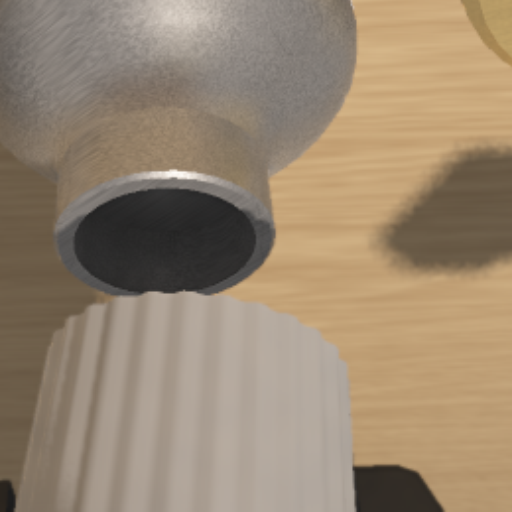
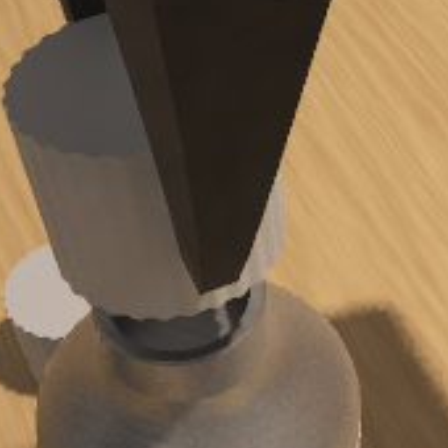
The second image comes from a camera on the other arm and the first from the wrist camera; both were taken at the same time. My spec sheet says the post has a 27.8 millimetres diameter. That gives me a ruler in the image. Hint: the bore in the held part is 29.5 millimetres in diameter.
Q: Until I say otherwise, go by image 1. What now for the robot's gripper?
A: Swing the held part's back end 7° right, pivoting on its leading end. Move the held part 3 mm left. Then slide it straight on.
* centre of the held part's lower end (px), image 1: (196, 373)
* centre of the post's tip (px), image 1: (165, 244)
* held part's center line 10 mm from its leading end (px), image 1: (189, 467)
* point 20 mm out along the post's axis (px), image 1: (168, 404)
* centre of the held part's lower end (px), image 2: (171, 236)
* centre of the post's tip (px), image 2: (178, 292)
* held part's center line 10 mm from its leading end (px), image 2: (159, 181)
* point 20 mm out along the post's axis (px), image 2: (162, 204)
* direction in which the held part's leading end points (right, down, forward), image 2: [0.06, 0.65, 0.76]
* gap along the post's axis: 17 mm
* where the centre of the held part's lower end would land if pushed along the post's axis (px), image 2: (184, 307)
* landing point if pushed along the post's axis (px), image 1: (190, 244)
